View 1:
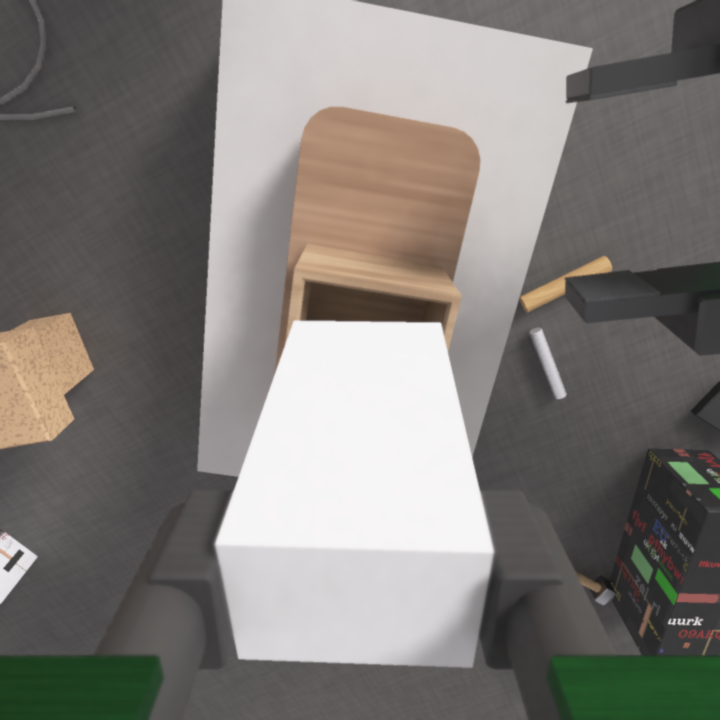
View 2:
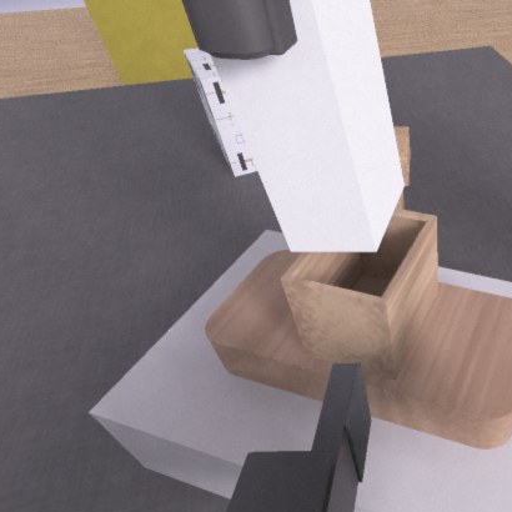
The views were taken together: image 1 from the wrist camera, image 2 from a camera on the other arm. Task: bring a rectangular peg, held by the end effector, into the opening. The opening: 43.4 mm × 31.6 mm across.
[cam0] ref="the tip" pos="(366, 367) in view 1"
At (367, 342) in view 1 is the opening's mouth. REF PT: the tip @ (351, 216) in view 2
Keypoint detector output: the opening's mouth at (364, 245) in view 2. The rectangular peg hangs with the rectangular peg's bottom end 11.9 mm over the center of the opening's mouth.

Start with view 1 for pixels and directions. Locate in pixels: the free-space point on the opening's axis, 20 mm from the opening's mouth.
(369, 368)
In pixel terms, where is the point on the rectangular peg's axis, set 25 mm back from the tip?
(364, 417)
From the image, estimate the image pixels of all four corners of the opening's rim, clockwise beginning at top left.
(304, 281), (448, 305), (425, 398), (292, 377)
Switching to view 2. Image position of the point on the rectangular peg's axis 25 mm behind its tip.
(332, 147)
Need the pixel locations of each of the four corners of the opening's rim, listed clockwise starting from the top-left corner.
(351, 204), (425, 219), (380, 294), (294, 274)
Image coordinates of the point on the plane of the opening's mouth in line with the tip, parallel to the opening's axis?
(356, 243)
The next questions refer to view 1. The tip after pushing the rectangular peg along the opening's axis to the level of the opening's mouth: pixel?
(366, 351)
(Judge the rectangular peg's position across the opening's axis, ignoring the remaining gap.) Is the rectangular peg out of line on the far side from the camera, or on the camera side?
On the far side from the camera, 3.1 mm.
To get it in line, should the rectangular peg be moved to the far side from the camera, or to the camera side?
To the camera side, 3.1 mm.
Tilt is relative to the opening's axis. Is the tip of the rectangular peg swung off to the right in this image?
Yes.
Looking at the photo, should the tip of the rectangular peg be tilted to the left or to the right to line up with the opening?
To the left.
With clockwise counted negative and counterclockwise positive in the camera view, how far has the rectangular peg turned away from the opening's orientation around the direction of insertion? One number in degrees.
+9°
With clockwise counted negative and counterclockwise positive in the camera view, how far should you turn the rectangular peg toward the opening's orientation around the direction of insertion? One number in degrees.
-9°
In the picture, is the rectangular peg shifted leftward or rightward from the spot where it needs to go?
It's shifted leftward.
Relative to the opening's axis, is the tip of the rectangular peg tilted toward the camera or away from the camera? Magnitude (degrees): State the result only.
7 degrees toward
